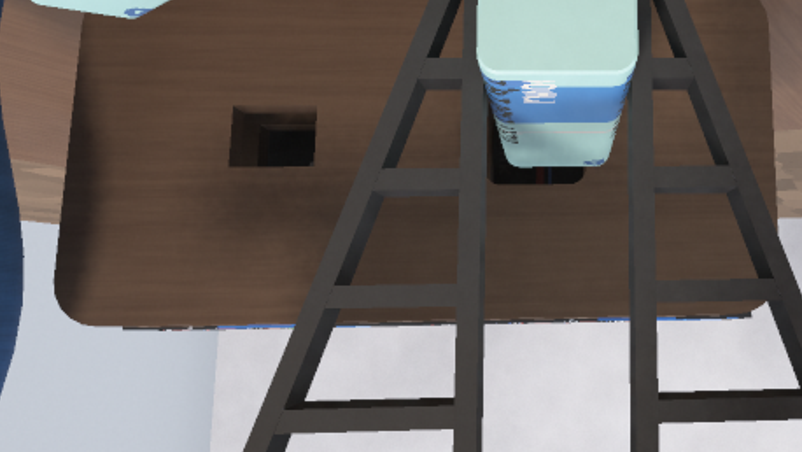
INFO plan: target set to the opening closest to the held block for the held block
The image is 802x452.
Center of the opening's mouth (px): (535, 134)
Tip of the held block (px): (557, 115)
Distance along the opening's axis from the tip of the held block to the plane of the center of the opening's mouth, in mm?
Can't tell exactly from nearly end-on: probably 12 to 31 mm. A look from the side would help.
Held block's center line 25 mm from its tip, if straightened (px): (557, 79)
